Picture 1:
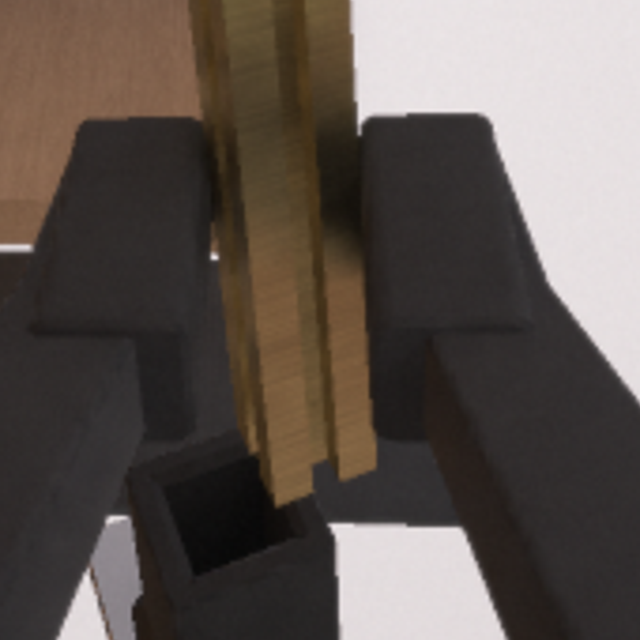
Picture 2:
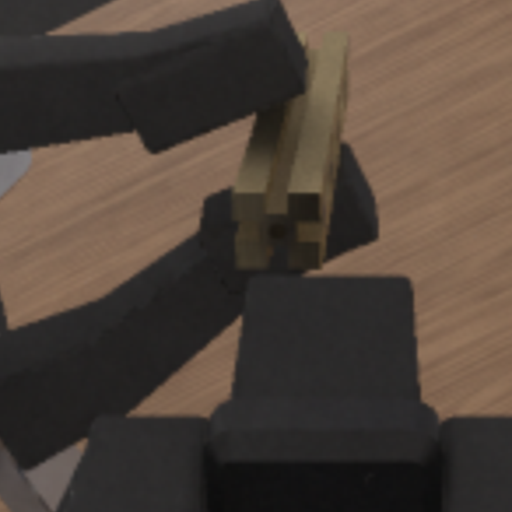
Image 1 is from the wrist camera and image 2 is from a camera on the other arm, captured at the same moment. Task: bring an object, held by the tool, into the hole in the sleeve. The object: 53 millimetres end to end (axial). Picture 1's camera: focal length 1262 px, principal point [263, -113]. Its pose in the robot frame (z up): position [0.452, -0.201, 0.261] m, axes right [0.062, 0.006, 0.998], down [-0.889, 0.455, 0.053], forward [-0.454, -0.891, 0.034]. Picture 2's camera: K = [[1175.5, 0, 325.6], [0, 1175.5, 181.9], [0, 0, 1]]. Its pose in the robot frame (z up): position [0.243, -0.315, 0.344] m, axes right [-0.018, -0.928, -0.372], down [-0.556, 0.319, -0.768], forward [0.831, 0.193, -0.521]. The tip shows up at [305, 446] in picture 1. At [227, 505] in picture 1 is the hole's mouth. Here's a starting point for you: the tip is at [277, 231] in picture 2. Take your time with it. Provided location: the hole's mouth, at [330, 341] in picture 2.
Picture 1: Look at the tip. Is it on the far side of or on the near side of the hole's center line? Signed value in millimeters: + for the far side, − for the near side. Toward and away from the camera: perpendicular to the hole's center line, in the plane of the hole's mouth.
-4.1
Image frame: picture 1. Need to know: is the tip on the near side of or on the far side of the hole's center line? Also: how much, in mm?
4.1 mm to the near side
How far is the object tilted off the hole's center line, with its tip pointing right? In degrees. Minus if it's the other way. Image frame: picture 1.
1
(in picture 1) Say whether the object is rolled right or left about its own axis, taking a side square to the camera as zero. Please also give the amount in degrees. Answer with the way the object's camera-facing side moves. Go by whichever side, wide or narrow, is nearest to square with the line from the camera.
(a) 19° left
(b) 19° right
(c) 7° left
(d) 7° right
b
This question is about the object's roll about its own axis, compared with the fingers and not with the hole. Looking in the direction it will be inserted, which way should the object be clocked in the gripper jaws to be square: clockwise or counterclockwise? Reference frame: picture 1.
Clockwise
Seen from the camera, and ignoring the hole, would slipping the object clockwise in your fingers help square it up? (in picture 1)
Yes
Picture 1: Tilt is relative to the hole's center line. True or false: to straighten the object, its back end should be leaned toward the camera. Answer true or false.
true
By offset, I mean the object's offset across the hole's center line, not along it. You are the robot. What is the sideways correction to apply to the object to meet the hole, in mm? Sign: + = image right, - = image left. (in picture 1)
-8.0 mm
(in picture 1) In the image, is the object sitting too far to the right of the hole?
Yes
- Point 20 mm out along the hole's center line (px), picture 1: [213, 362]
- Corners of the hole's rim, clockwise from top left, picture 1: [160, 481], [257, 445], [296, 530], [193, 570]
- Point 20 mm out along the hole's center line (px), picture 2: [334, 246]
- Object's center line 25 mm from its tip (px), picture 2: [298, 138]
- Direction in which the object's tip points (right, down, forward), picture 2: [-0.08, 0.46, -0.89]
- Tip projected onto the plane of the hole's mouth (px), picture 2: [270, 291]
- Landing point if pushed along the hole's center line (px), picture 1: [310, 534]
